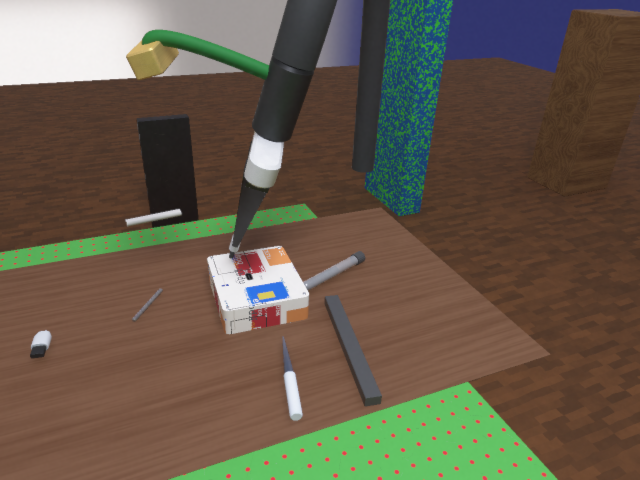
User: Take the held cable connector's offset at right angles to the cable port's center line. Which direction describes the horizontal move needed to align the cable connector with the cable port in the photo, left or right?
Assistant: Right
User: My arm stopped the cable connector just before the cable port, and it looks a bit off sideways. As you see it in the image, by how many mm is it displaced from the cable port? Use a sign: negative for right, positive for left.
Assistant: +19 mm
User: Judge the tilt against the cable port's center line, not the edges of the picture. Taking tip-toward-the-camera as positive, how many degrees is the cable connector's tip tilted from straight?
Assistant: -10 degrees
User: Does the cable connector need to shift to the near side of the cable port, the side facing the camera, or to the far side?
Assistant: near
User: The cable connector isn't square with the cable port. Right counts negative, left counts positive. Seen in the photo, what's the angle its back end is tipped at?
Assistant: -16°
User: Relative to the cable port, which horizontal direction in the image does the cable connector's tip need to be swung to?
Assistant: Right
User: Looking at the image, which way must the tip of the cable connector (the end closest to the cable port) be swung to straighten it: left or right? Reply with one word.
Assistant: right
